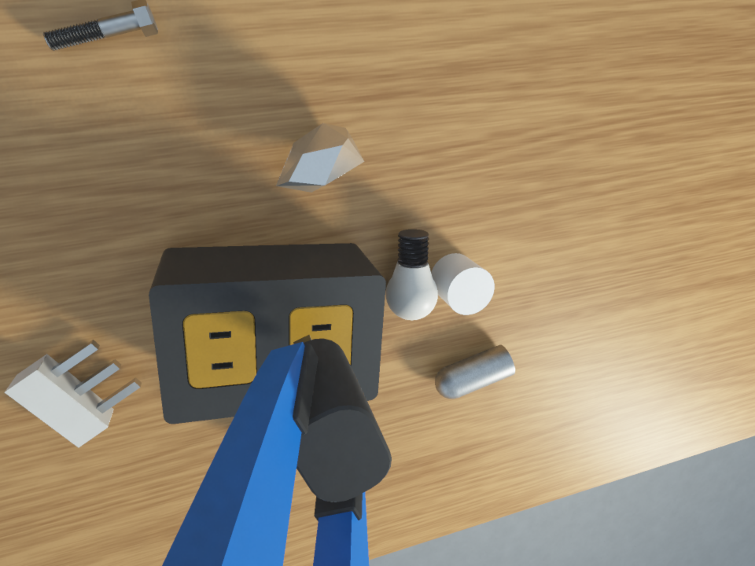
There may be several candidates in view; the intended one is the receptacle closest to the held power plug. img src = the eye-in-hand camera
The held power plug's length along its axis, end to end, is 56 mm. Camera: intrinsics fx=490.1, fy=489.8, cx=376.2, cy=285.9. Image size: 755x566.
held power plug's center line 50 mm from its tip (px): (337, 441)
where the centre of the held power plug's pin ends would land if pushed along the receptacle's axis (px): (305, 342)
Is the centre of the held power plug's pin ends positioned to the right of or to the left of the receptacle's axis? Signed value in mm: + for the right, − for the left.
-5.5
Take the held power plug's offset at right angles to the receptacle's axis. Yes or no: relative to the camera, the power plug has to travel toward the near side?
No
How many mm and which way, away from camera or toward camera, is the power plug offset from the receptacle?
2.5 mm toward the camera.
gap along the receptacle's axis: 8.4 mm
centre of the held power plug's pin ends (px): (309, 352)
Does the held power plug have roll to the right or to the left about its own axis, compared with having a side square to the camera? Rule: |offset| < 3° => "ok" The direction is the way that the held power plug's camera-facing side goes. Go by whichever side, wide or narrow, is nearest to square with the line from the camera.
left
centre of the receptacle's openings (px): (321, 342)
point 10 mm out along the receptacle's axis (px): (326, 355)
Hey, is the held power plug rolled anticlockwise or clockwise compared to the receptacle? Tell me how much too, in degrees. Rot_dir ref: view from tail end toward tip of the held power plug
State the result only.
anticlockwise, 24.9°
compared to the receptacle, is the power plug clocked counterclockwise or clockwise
counterclockwise
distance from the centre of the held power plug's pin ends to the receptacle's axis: 6.0 mm
